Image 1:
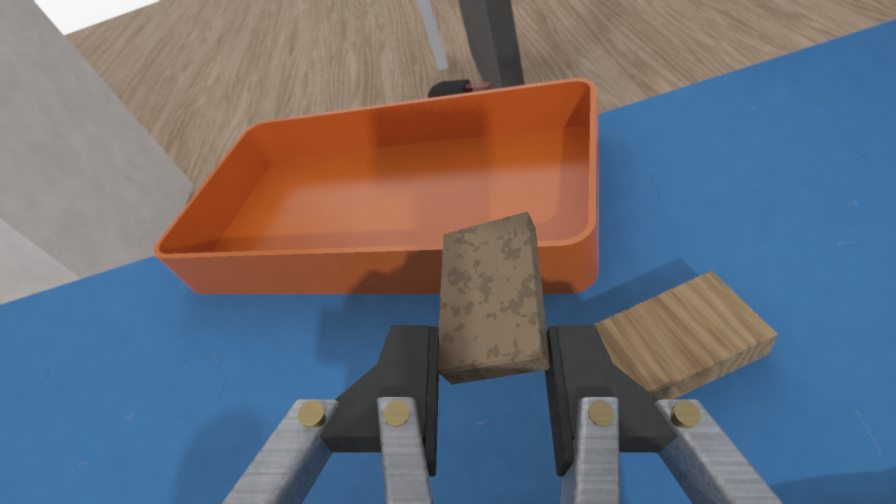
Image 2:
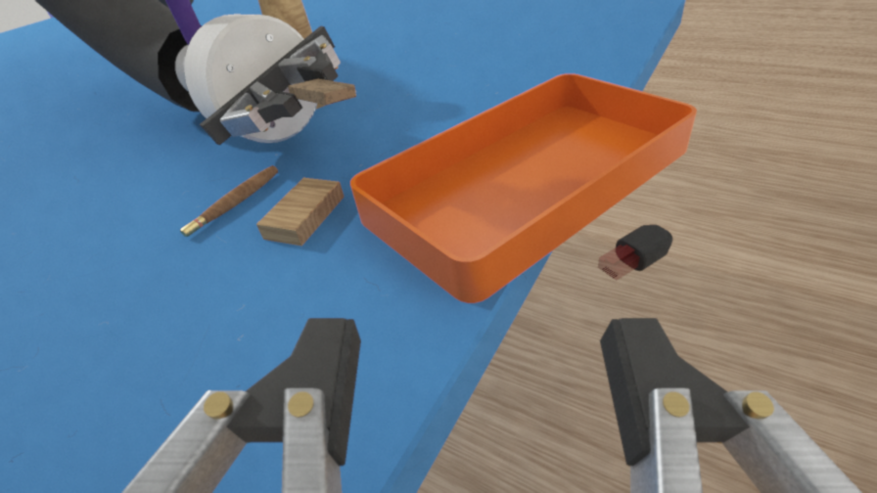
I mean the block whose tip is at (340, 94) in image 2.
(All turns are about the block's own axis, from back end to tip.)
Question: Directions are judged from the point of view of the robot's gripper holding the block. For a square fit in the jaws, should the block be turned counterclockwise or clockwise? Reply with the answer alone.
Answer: Clockwise
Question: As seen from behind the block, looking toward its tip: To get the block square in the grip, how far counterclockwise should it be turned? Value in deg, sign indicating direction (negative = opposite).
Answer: -24
